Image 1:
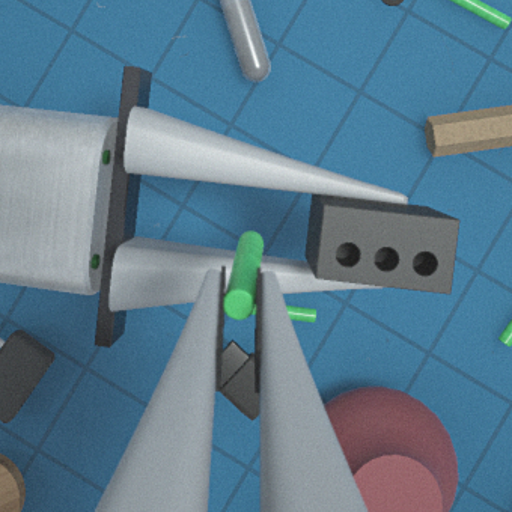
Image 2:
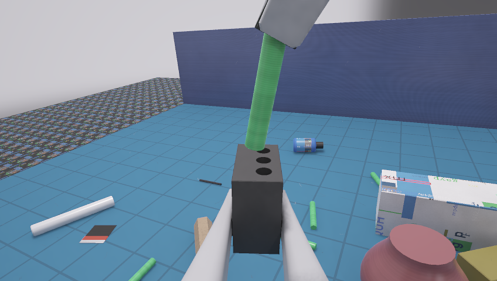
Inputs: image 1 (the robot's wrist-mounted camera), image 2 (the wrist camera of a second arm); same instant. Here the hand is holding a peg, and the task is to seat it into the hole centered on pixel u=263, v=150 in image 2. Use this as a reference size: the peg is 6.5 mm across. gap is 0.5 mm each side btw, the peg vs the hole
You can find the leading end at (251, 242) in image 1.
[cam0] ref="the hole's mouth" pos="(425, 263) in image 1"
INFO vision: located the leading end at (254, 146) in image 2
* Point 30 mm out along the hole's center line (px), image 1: (453, 284)
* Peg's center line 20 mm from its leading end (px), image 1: (246, 268)
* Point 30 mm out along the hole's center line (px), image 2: (264, 94)
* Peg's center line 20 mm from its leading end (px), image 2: (265, 87)
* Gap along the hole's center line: 25.3 mm
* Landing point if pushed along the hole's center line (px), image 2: (253, 210)
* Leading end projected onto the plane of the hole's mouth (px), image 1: (250, 229)
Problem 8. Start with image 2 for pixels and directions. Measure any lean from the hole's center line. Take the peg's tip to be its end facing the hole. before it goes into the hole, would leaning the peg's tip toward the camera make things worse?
no
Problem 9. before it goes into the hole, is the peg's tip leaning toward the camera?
no
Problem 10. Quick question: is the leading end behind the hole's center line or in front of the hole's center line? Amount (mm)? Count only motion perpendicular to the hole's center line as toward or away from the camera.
In front, 52.3 mm
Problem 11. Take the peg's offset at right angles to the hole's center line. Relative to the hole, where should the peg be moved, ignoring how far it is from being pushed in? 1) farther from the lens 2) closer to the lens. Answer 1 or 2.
1
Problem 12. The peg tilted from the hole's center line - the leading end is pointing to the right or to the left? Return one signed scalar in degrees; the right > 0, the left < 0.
-9
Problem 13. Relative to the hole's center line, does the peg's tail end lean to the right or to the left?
Right
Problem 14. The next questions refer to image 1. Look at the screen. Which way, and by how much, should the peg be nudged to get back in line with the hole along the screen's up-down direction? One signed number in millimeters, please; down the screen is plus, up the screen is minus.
+9.7 mm
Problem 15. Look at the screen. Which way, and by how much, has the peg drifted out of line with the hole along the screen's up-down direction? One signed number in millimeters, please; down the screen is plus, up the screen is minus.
-9.7 mm
